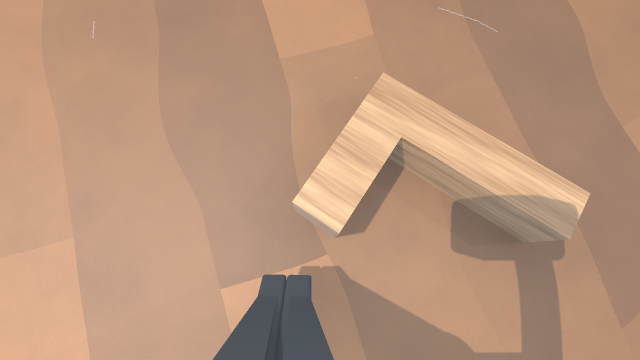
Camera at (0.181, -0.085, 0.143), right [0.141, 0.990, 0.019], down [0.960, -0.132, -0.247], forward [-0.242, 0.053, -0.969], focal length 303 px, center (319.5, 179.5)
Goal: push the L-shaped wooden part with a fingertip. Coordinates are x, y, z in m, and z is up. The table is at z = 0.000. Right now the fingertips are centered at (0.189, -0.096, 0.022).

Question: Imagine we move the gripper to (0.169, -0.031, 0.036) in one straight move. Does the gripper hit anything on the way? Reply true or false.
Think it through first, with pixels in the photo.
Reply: Path of the gripper's tip: (287, 285) to (459, 202)
Height above the table: 0.022 m to 0.036 m
Nothing is in the way.
Answer: false

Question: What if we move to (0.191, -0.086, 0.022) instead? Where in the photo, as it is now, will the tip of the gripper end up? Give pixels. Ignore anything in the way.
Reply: (315, 286)

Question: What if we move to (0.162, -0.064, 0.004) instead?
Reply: (354, 209)

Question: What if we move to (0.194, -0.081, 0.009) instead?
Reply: (329, 289)

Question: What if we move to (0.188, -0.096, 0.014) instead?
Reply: (288, 278)

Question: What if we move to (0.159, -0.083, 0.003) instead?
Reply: (311, 208)
